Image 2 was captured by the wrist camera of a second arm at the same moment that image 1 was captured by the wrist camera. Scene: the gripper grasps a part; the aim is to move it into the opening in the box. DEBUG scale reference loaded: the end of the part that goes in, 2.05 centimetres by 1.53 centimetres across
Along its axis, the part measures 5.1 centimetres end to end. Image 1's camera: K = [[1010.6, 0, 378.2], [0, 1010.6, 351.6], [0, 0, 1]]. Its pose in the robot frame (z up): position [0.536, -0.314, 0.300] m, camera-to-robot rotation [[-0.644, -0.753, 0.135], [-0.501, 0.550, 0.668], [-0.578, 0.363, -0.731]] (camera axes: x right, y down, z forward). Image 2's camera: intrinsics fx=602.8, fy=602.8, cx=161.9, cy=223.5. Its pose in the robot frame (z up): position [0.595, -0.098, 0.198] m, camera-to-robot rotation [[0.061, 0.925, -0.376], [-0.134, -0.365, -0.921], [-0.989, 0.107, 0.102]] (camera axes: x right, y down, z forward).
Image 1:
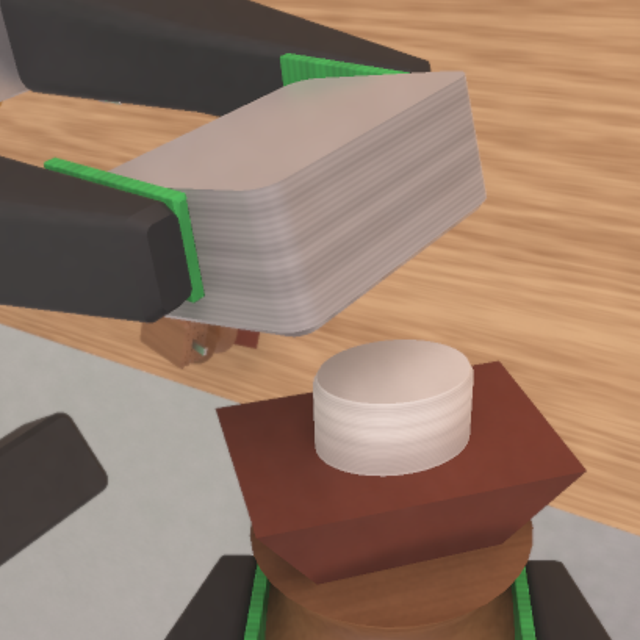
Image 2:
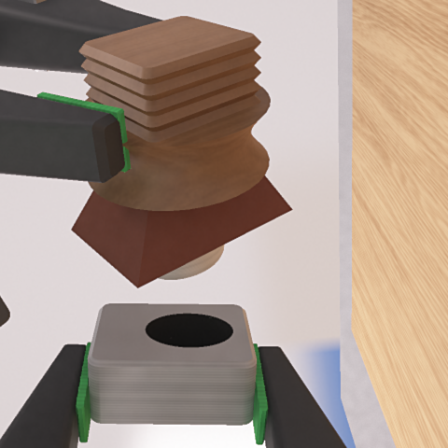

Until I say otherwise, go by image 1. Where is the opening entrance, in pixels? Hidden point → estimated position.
x=340, y=242
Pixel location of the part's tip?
x=394, y=370
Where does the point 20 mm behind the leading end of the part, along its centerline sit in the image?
x=392, y=496
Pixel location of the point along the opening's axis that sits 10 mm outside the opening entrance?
x=358, y=316
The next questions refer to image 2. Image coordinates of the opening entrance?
x=189, y=329
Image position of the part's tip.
x=184, y=257
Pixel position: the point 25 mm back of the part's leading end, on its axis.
x=177, y=161
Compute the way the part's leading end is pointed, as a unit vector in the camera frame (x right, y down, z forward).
[0.08, 0.83, 0.55]
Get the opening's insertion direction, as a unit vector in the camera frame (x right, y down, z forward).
[0.00, 0.93, 0.36]
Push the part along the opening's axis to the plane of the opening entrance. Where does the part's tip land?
x=183, y=319
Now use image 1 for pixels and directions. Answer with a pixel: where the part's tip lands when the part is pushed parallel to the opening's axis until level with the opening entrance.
x=365, y=249
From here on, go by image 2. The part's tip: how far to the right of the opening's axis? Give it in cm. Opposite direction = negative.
-0.14
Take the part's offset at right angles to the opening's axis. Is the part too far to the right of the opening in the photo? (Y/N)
N
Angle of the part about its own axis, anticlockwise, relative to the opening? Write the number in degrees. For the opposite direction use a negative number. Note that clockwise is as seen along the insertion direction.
36
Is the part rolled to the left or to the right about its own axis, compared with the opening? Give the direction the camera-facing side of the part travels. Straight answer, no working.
right
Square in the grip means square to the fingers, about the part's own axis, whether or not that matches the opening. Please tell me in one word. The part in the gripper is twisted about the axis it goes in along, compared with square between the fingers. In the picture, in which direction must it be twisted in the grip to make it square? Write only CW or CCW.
CCW
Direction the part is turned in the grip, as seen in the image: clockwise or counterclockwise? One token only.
clockwise
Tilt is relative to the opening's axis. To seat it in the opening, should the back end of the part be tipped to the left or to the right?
right
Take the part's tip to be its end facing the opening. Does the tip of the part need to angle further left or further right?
Further left
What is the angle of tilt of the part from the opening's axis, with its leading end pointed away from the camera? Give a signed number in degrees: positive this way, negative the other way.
12
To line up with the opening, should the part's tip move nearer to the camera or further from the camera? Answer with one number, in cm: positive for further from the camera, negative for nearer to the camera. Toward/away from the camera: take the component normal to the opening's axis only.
-0.48
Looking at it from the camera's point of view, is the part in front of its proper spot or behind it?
behind
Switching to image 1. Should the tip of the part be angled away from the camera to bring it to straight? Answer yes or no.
yes
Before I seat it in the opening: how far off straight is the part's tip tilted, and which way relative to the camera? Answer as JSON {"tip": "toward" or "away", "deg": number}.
{"tip": "toward", "deg": 5}
